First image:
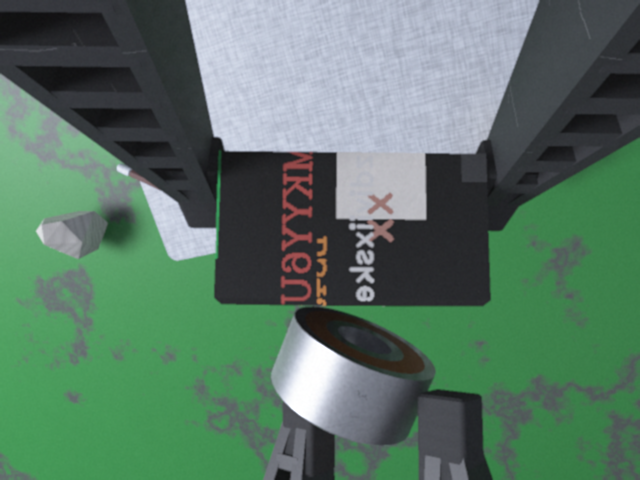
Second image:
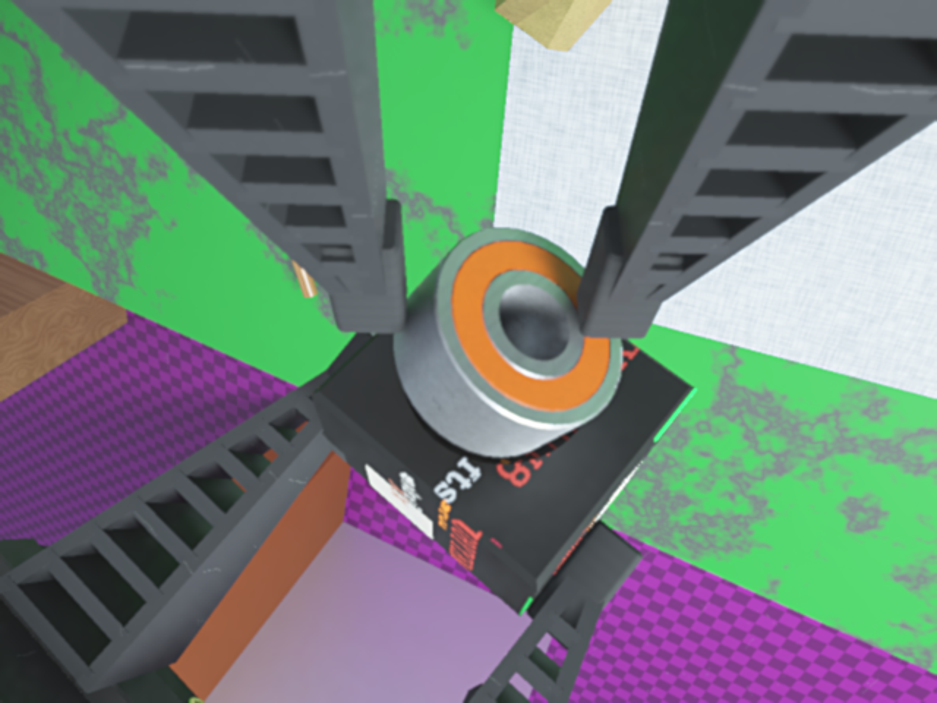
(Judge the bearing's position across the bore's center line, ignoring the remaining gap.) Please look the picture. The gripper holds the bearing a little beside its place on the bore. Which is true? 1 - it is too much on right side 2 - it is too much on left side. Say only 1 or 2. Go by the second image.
2
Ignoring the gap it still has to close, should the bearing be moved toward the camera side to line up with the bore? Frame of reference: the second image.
No
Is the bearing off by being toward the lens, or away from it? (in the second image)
Toward the lens, 1 mm.
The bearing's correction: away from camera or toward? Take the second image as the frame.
Away from the camera.
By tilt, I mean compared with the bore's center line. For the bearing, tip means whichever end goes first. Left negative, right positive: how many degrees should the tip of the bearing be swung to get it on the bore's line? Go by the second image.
25.9°
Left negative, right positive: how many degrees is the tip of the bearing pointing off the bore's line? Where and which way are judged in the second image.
-25.9°
